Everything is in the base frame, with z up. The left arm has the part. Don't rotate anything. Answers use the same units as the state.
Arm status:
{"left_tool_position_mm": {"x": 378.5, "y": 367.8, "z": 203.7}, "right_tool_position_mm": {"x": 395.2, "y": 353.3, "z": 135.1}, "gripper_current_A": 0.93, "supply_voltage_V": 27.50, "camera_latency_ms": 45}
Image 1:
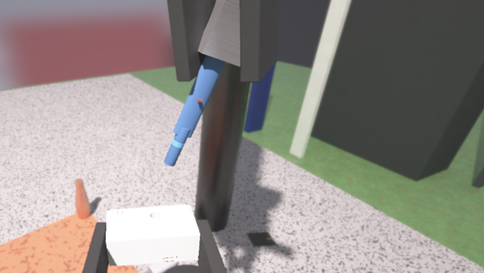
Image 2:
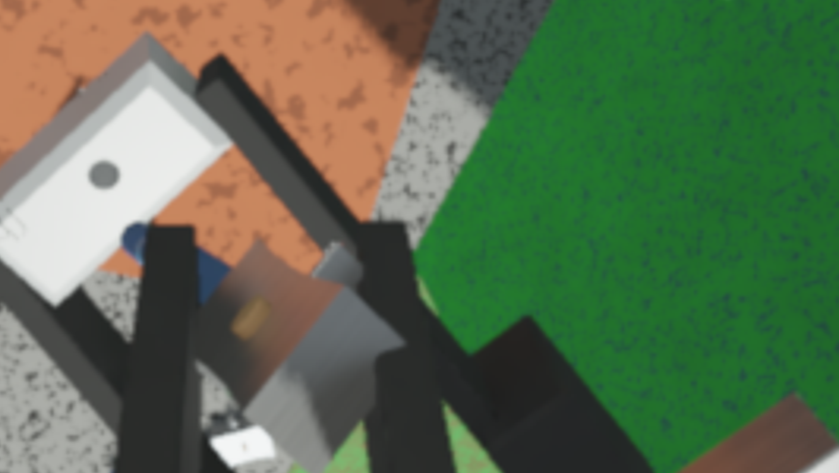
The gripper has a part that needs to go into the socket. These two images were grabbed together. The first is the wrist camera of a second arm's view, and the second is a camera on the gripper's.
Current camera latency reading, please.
45 ms
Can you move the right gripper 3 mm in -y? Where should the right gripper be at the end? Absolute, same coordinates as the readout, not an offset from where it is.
{"x": 395.2, "y": 350.3, "z": 135.1}
